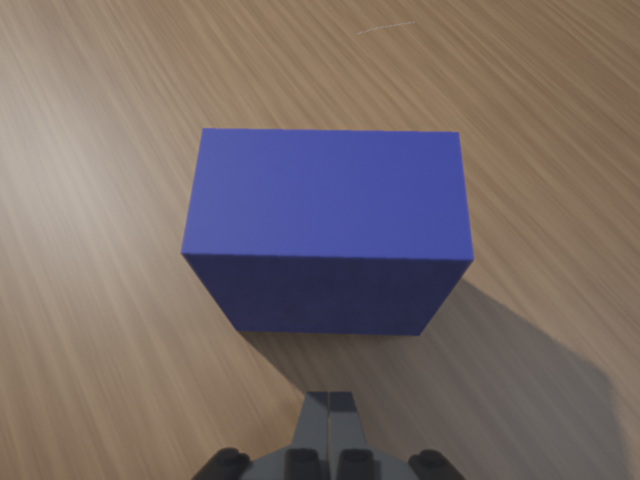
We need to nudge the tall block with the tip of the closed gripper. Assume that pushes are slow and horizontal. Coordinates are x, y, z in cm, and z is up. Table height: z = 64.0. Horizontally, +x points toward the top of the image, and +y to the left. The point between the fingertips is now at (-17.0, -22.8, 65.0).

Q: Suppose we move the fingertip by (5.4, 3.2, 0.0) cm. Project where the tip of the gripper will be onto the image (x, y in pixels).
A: (233, 254)

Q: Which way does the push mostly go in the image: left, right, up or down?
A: up

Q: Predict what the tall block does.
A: It slides, and turns clockwise by about 40° (seen from above).

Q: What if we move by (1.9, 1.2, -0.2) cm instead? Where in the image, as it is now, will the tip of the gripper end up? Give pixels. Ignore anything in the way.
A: (290, 361)
